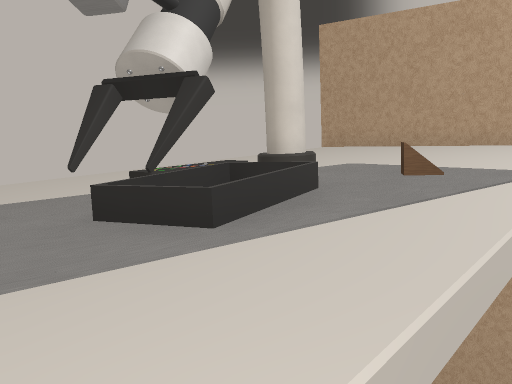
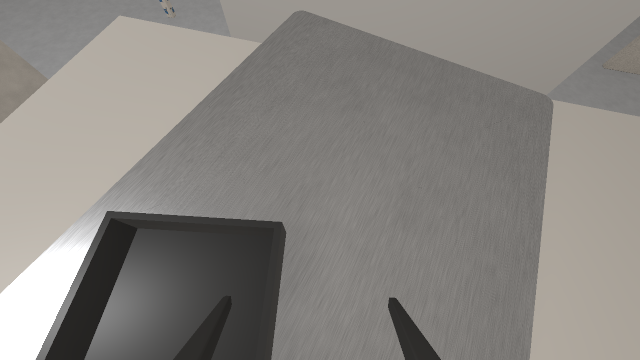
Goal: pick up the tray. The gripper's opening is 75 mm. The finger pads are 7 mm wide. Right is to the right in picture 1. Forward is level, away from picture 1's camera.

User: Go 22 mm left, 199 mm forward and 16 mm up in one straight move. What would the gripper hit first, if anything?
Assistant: Nothing
